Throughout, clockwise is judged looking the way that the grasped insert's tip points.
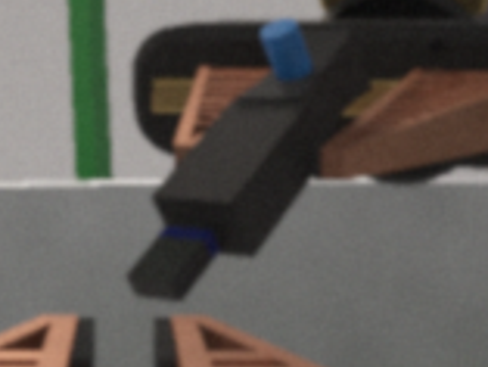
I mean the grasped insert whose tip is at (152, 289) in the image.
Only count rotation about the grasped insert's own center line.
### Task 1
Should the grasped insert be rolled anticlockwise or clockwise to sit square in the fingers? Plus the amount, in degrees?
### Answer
10 degrees anticlockwise

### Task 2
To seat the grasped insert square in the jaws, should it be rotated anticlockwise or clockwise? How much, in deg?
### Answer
10 degrees anticlockwise
